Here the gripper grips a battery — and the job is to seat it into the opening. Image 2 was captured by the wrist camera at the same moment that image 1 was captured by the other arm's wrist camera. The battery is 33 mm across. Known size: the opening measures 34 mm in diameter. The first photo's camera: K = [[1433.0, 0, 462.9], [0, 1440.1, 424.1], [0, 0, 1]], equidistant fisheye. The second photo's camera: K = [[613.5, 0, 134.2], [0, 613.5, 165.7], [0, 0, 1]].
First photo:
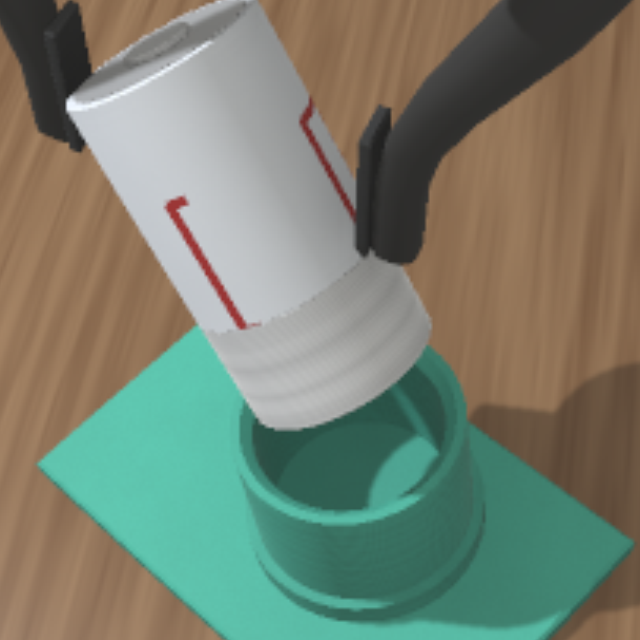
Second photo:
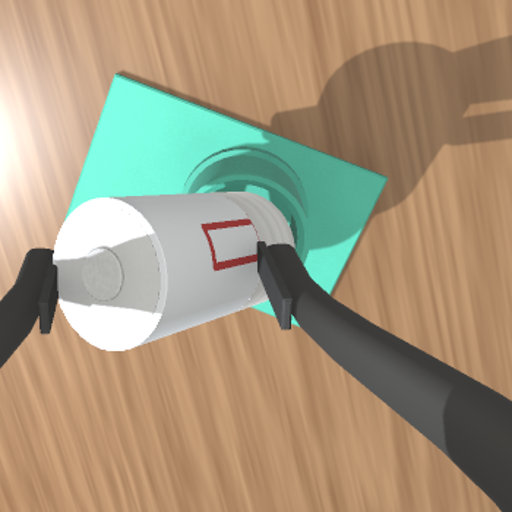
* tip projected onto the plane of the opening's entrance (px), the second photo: (242, 232)
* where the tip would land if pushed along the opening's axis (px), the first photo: (351, 411)
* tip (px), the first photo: (342, 366)
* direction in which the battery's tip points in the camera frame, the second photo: [0.63, 0.01, 0.78]
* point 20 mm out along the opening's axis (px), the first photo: (332, 350)
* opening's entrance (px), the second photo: (242, 238)

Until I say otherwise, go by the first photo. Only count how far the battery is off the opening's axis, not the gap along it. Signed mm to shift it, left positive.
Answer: 1.1 mm

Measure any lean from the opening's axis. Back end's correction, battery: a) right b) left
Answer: a

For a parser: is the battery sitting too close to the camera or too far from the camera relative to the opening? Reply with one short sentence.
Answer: It is too far from the camera.

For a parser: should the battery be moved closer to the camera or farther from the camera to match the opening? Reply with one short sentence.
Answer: It should be moved closer to the camera.
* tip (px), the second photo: (242, 247)
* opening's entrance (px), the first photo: (347, 419)
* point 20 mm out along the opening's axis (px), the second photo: (242, 262)

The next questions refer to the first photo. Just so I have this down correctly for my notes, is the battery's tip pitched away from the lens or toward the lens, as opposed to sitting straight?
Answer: Toward

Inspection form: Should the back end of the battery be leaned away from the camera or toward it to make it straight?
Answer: The back end should be leaned 27.2° toward the camera.
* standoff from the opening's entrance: 13.2 mm
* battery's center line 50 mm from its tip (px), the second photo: (136, 267)
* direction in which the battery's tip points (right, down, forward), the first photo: [0.42, 0.76, 0.49]
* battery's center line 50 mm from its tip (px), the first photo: (193, 109)

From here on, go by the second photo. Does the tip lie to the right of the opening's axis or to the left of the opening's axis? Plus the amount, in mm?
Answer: right, 0.1 mm
